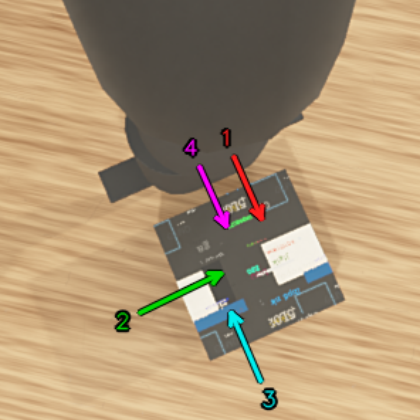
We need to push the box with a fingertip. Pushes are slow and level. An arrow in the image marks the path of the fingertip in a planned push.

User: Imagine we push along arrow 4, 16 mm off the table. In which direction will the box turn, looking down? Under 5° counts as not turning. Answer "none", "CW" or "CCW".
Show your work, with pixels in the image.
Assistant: The push goes from [199, 166] to [226, 225].
In the image, it goes mostly down.
The center of mass is at [244, 262].
The push's line passes through the center of mass.
Pushing down, through the center of mass, slides it with almost no turn.
Answer: none
